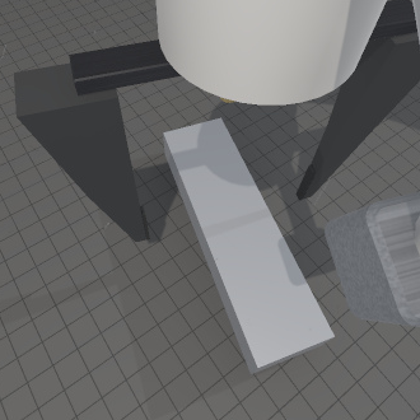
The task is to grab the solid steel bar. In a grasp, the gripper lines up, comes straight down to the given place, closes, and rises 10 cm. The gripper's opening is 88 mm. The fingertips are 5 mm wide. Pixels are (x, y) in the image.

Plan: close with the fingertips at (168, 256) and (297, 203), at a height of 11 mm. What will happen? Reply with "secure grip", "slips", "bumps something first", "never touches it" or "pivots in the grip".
secure grip
